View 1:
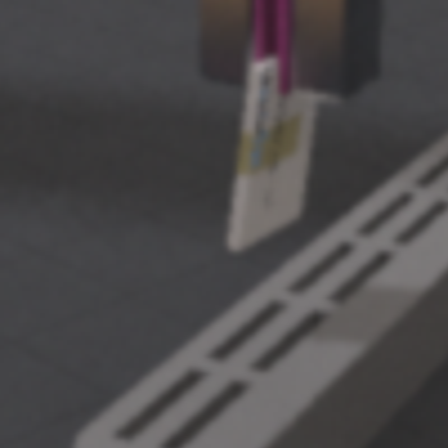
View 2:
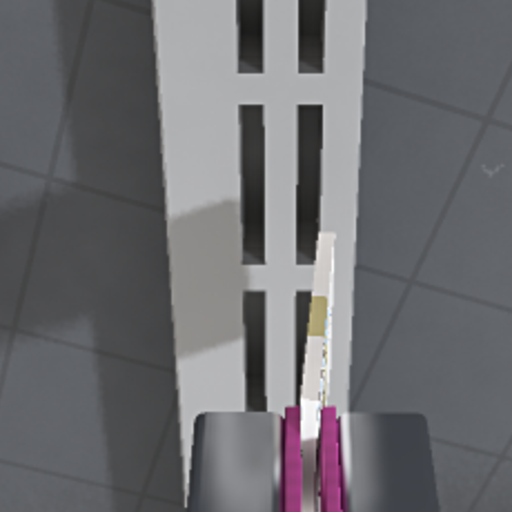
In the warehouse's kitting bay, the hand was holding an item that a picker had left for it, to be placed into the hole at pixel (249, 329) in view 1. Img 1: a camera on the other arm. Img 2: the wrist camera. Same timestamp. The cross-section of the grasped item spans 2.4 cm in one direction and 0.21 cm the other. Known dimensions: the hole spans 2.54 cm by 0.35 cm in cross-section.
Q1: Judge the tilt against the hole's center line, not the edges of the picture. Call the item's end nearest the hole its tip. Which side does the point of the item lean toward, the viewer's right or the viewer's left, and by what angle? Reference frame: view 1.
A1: The viewer's left, 7°
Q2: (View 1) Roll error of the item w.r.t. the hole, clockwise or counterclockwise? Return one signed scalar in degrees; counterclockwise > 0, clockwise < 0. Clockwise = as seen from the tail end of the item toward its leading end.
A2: 0
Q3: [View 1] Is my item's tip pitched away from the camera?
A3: No.
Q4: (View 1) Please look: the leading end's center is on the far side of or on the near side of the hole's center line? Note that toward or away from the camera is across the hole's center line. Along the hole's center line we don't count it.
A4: far side
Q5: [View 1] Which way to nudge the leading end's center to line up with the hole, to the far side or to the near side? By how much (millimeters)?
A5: 9.7 mm to the near side
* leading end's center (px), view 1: [264, 232]
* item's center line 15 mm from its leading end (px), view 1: [276, 150]
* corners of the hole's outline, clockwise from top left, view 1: [204, 357], [273, 299], [290, 304], [223, 361]
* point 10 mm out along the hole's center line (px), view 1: [249, 277]
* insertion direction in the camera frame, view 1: [0.03, 0.82, 0.57]
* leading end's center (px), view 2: [324, 302]
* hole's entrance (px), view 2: [308, 188]
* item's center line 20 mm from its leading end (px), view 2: [315, 403]
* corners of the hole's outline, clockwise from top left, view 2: [297, 104], [323, 104], [319, 265], [295, 265]
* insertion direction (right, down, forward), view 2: [0.01, -0.64, 0.77]
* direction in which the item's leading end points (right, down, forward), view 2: [0.09, -0.71, 0.70]
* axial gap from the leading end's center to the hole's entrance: 14.2 mm
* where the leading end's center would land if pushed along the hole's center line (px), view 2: [322, 248]
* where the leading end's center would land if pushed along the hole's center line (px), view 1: [264, 305]
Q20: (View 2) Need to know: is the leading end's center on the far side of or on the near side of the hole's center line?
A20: far side
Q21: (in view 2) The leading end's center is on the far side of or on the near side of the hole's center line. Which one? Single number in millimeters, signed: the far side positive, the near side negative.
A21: +9.9
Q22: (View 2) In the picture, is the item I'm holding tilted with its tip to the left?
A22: No
